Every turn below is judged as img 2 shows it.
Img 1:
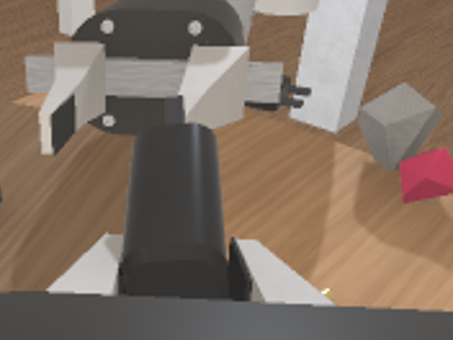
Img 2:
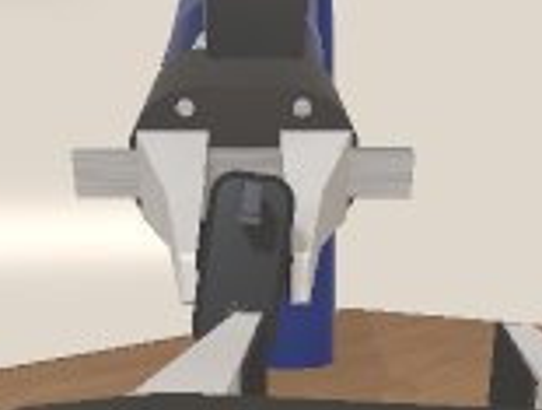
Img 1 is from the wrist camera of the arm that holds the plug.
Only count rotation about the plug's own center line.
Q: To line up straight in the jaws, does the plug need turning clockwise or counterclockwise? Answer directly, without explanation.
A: counterclockwise
